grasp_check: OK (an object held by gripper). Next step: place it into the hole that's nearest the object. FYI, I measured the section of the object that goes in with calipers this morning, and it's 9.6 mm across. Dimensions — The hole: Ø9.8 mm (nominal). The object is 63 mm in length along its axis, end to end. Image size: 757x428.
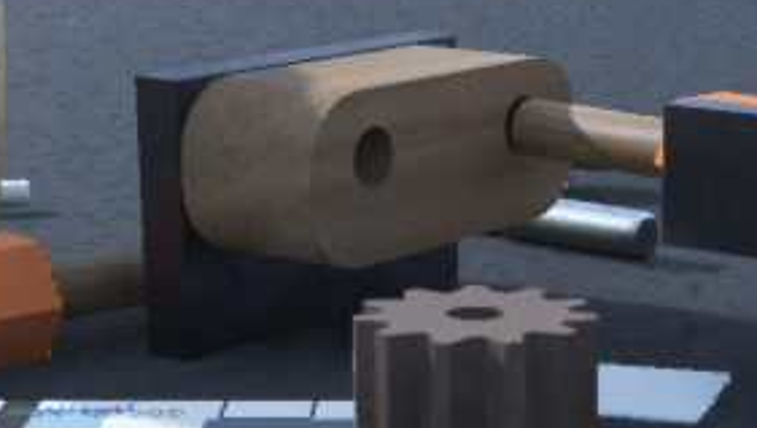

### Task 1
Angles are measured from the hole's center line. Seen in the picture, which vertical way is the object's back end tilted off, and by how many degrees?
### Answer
Down, 2°
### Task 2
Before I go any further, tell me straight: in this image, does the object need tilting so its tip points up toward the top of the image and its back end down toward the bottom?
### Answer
No
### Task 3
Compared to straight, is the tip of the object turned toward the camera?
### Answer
No
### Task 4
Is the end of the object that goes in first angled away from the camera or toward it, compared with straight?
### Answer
away
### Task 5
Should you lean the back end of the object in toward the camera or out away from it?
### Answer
away
